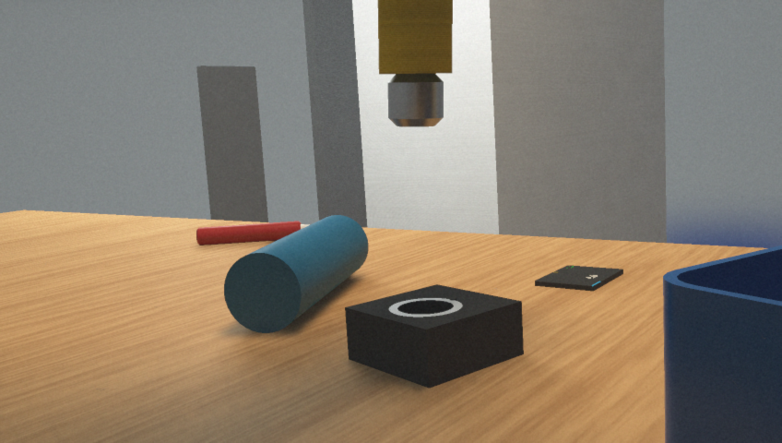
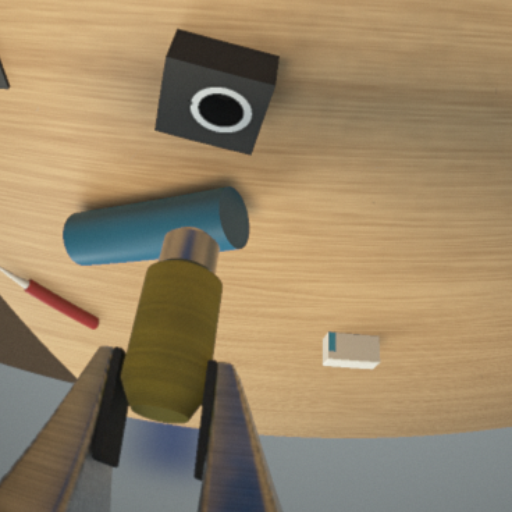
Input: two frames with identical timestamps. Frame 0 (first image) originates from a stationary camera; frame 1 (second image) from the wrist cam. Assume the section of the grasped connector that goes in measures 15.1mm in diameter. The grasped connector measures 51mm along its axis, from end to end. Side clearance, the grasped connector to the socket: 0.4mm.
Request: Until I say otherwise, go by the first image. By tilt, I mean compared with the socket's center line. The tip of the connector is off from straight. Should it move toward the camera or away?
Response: toward

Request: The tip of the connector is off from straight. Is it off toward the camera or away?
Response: away

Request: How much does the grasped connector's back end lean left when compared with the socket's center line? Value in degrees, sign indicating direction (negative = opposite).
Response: -2.9
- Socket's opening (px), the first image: [425, 307]
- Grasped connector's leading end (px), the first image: [415, 125]
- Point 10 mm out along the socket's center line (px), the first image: [423, 272]
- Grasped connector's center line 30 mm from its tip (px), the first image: [415, 12]
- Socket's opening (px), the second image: [220, 110]
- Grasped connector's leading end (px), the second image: [193, 238]
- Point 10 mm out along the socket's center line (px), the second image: [216, 132]
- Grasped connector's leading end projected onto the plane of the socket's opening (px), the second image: [220, 110]
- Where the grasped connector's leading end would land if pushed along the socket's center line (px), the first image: [426, 307]

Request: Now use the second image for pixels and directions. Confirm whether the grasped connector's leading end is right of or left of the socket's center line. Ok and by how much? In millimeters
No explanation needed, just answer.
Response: Left, 0.1 mm

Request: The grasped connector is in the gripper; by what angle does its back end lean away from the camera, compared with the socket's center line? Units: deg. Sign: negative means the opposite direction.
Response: -3.8

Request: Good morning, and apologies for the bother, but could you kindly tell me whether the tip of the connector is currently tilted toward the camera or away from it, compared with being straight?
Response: Away
